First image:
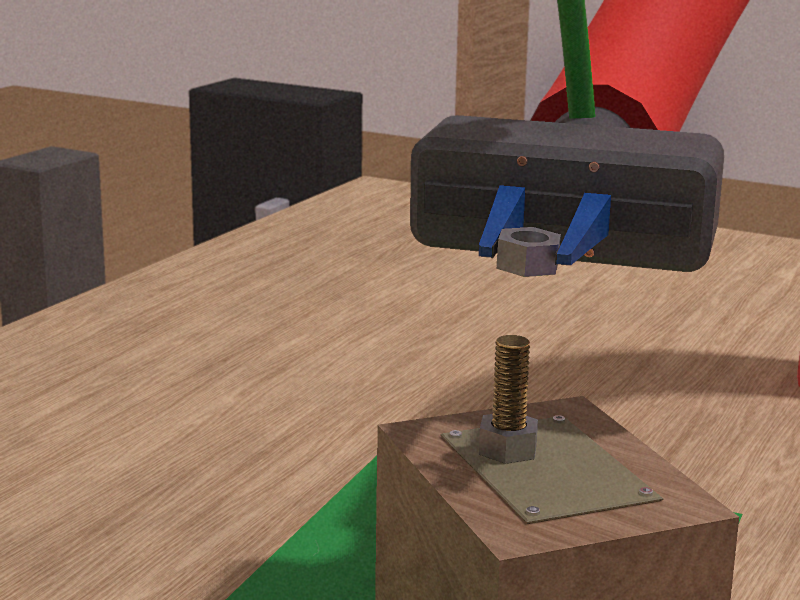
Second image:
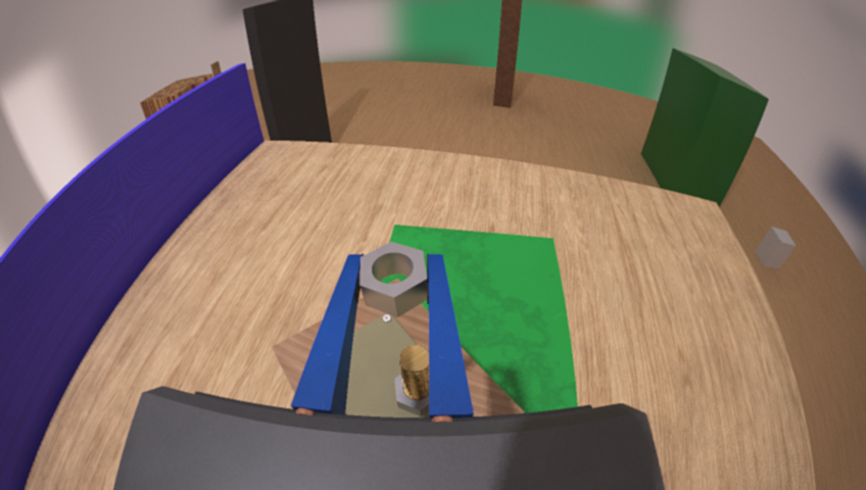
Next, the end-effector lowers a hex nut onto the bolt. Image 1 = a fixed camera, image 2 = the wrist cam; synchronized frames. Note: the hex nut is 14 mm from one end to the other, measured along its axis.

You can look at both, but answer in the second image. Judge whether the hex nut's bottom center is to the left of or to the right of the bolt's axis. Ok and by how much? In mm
5.8 mm left

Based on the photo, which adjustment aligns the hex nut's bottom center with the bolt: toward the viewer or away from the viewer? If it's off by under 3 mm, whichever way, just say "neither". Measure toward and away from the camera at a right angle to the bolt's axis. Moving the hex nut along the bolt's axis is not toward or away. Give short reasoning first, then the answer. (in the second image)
The second image: bottom at (395, 289), bolt at (415, 358)
The first image: bottom at (527, 266), bolt at (512, 340)
Let g be the gap along the axis, d the offset away from the second image's camera, and s the offset to the right in the second image
s ≈ -5.8 mm
In the second image it looks 29.4 mm out along the axis: 0.44 g + 0.9 d + 0.03 s = 29.4
In the first image it looks 32.2 mm out along the axis: 0.94 g - 0.35 d + 0.03 s = 32.2
Solving: g = 39.5 mm, d = 13.6 mm
Answer: toward

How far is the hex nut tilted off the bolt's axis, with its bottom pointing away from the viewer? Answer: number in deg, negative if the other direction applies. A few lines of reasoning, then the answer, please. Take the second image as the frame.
Bottom at (395, 289)
10 mm back along its center line: (393, 273)
If it were straight, that would be at (394, 273)
The difference has a component of 0.3 px away from the viewer
At about 1.9 px/mm, that's 0.3 / 1.9 = 0.2 mm
Its back end leans asin(0.2 / 10) = 1° that way, so its bottom points toward the viewer
Answer: -1
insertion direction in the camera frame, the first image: [-0.02, 0.95, 0.32]
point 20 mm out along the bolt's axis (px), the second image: (413, 338)
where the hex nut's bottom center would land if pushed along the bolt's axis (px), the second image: (401, 335)
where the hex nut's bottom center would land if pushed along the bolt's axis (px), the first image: (523, 351)
